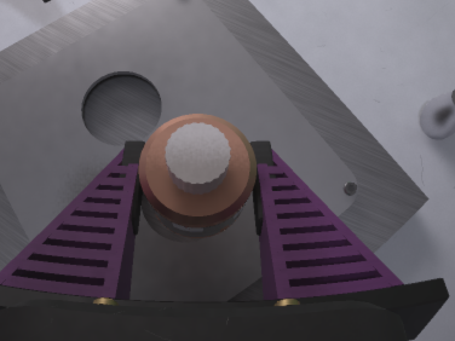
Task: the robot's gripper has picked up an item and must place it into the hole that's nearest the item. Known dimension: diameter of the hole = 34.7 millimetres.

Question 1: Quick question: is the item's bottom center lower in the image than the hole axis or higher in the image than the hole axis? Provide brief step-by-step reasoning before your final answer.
Bottom at (197, 192), hole at (185, 199)
Gap along the axis ≈ 32.5 mm
Pushed straight in, it lands at (197, 209)
Its miss has a component of 10.3 px toward the bottom of the picture
Scale that way ≈ 2.45 px/mm
Offset = 10.3 / 2.45 = 4.2 mm
Answer: lower

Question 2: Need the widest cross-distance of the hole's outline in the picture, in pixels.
89 px

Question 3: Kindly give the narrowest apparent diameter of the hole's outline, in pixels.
84 px

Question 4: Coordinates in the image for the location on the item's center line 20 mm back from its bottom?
(197, 178)

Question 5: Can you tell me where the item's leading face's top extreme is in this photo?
(197, 153)

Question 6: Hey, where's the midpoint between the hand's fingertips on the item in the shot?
(197, 150)

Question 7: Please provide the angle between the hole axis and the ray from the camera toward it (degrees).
11 deg
